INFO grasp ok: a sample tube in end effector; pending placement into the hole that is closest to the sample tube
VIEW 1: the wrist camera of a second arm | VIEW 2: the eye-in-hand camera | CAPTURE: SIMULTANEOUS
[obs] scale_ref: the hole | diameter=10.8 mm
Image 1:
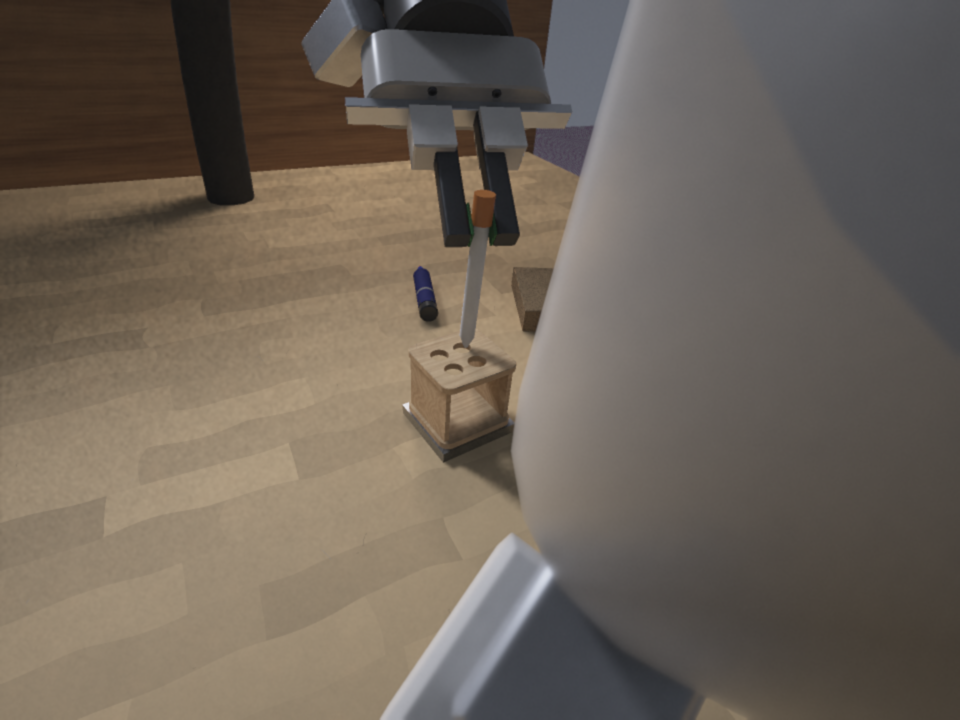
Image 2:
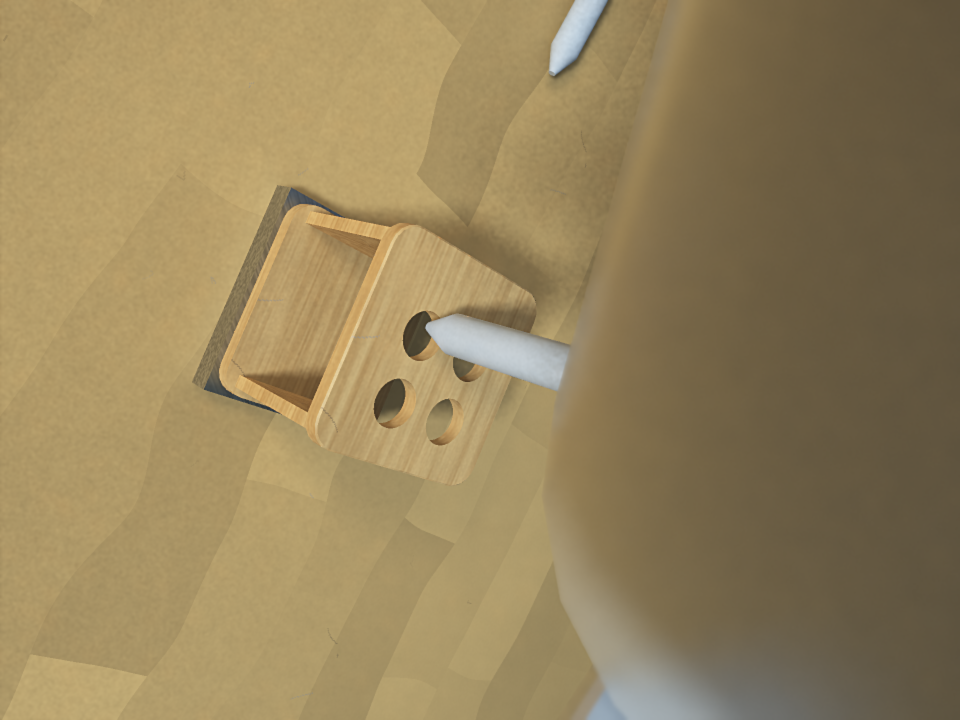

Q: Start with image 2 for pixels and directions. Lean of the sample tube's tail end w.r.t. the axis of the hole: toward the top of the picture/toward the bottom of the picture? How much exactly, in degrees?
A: up, 1°

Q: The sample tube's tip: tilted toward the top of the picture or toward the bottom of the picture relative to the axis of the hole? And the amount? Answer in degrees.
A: down, 1°

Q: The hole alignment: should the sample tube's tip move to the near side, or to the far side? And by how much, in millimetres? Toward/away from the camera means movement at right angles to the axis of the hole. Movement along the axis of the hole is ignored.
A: near side, 0.5 mm

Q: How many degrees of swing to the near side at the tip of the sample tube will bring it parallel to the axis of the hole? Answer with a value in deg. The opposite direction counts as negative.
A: -3
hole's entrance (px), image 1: [462, 347]
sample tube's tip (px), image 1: [465, 346]
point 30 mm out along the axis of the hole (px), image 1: [465, 302]
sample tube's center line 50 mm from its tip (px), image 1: [475, 269]
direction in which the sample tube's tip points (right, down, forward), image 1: [-0.11, 0.79, 0.61]
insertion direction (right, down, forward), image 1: [-0.06, 0.81, 0.59]
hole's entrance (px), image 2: [423, 336]
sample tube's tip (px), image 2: [429, 326]
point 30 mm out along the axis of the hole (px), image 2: [523, 370]
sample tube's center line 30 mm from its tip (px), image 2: [536, 359]
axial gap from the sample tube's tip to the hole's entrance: 0.2 mm
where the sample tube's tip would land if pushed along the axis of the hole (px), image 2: [428, 326]
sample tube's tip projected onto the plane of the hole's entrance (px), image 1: [465, 347]

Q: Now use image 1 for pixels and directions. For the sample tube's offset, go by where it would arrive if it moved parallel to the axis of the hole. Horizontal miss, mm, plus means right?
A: 2.0 mm

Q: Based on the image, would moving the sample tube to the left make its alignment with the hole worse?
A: No
